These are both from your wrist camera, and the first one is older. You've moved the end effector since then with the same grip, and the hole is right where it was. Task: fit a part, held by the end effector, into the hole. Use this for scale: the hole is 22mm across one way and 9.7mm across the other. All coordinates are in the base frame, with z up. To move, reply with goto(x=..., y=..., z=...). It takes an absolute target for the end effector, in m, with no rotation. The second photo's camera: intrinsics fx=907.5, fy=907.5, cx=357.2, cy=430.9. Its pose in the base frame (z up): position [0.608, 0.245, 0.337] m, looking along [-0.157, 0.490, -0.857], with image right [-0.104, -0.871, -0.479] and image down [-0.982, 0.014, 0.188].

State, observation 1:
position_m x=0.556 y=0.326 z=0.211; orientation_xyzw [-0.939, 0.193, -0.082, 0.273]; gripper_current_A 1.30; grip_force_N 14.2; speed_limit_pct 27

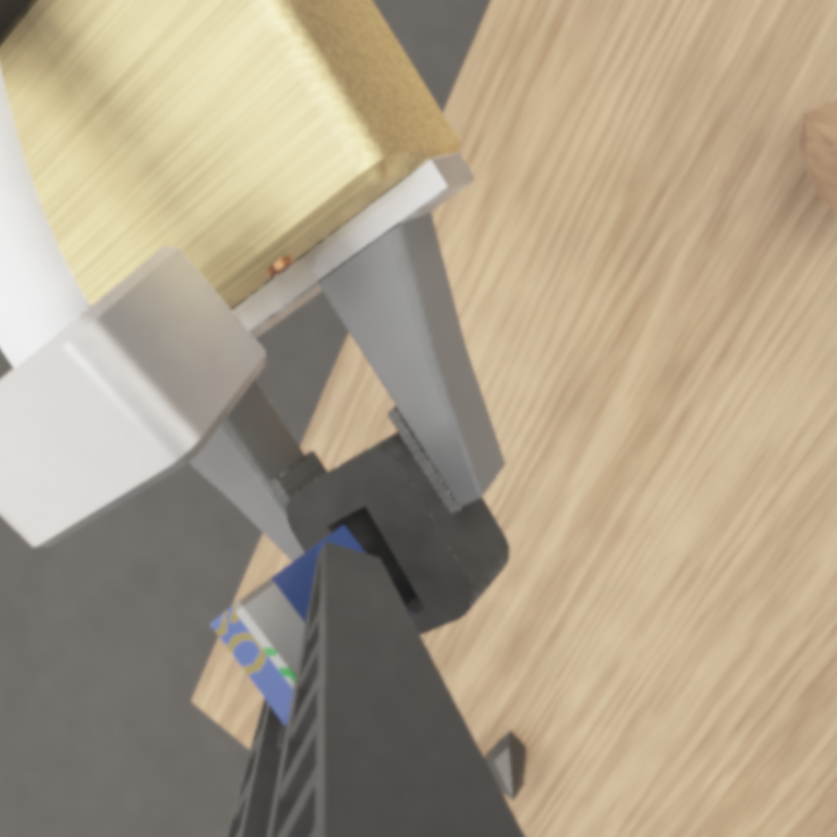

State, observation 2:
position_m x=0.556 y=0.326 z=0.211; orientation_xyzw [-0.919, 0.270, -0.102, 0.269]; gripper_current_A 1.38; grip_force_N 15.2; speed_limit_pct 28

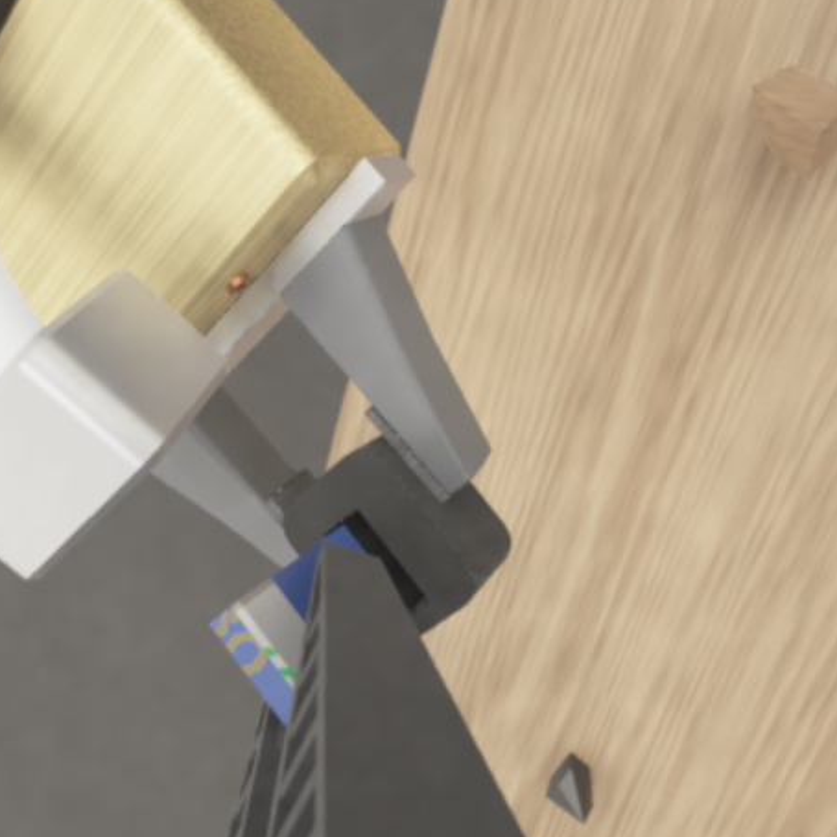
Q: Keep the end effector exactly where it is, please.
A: goto(x=0.556, y=0.326, z=0.211)

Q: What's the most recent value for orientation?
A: [-0.919, 0.270, -0.102, 0.269]

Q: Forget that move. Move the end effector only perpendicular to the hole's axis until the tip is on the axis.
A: goto(x=0.556, y=0.327, z=0.211)
